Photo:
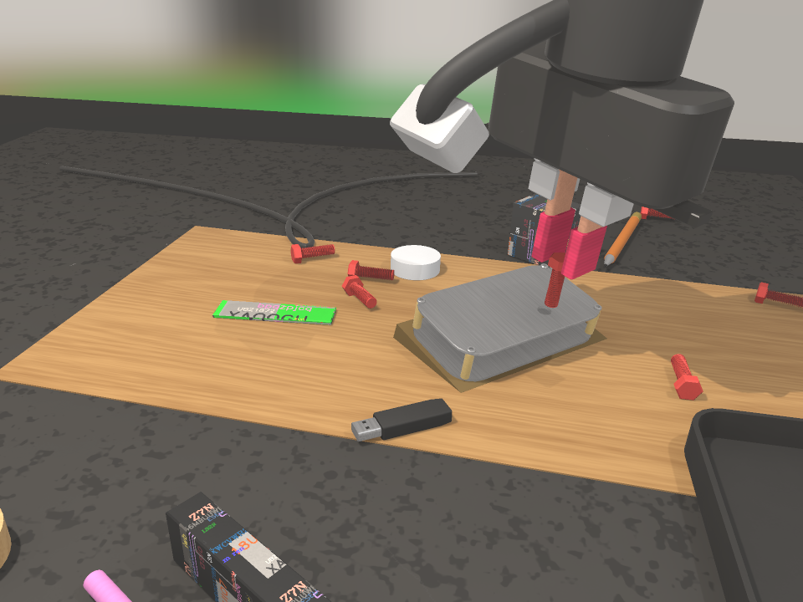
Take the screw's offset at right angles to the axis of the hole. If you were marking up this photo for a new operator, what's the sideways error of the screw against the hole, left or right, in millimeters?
Right, 2.6 mm
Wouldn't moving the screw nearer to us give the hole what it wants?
No
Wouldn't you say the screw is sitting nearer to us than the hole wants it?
Yes
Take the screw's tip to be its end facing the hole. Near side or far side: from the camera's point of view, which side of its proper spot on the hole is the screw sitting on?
Near side
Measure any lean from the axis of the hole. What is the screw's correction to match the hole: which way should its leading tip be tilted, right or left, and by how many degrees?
Left, 3 degrees
